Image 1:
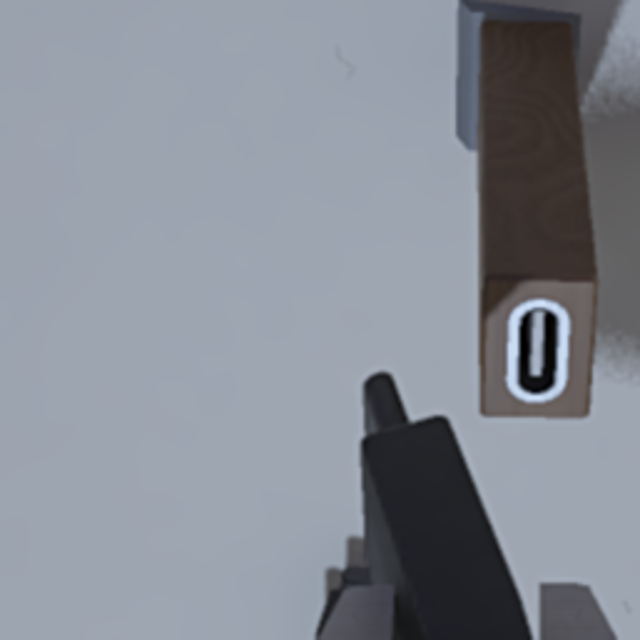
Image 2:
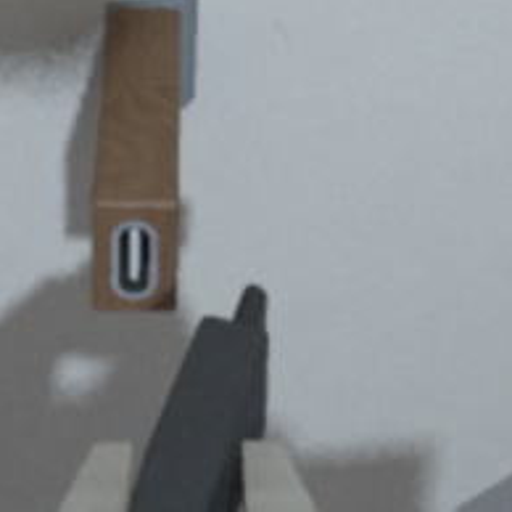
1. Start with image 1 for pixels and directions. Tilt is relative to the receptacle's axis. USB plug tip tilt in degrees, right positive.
-18

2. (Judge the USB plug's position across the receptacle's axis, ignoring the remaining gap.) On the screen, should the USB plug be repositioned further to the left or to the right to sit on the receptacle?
It should be repositioned further to the right.
